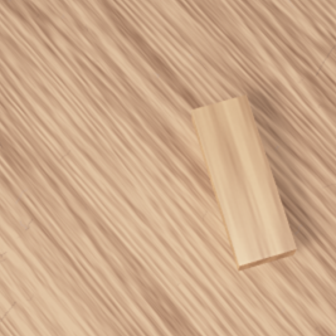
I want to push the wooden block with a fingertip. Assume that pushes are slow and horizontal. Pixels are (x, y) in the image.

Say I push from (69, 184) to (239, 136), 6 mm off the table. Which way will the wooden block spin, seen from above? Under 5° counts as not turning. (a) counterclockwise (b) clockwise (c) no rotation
b
